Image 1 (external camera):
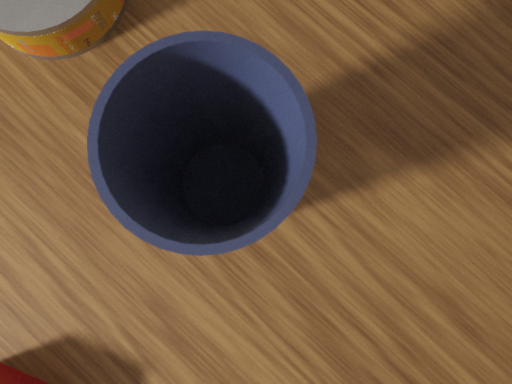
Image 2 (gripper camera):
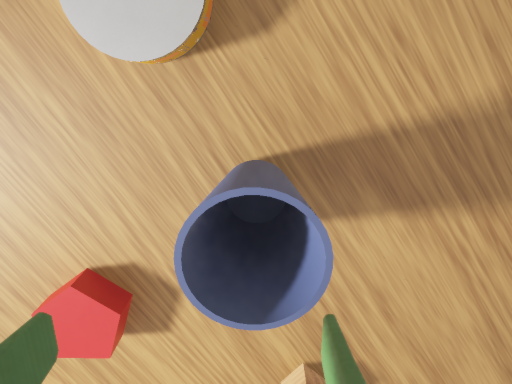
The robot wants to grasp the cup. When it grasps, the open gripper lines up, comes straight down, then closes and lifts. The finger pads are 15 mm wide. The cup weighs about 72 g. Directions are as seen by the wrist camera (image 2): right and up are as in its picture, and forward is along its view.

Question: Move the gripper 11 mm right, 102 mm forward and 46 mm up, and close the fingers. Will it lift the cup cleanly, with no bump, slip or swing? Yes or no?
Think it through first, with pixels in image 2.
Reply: Open fingertips: (180, 174) and (306, 174)
Their height above the table: 70 mm
Way in: a finger hits the cup at (318, 217).
Answer: No

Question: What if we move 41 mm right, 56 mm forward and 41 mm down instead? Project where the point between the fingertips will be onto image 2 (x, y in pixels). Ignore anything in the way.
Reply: (313, 378)

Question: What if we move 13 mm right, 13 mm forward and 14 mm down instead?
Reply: (239, 363)

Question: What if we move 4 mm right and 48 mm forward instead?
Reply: (222, 286)

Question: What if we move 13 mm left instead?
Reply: (139, 334)
